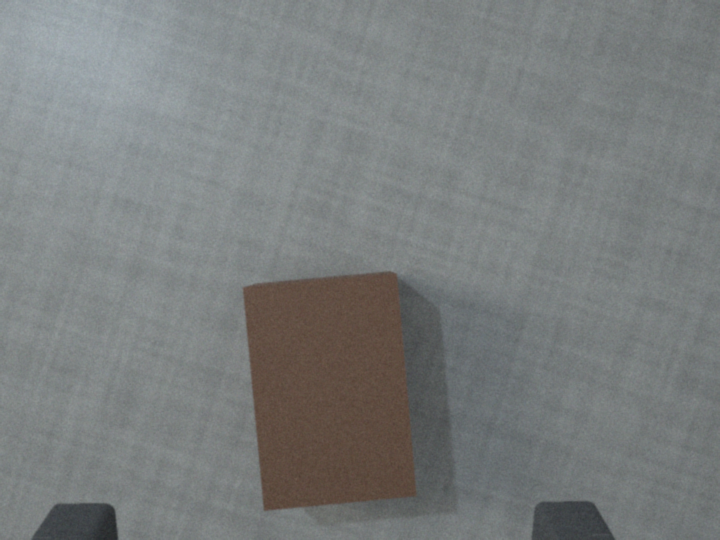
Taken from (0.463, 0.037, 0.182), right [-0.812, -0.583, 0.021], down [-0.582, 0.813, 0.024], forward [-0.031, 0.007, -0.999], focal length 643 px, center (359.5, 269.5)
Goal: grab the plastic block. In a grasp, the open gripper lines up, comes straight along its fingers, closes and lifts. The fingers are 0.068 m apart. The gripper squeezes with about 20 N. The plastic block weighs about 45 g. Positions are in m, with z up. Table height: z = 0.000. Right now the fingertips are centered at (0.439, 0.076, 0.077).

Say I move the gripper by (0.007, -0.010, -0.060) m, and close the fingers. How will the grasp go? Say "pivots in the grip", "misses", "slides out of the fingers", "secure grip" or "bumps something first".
secure grip

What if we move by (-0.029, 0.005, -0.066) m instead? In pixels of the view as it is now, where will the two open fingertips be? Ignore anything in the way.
(285, 504) and (537, 503)

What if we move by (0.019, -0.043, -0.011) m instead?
(191, 254) and (567, 256)
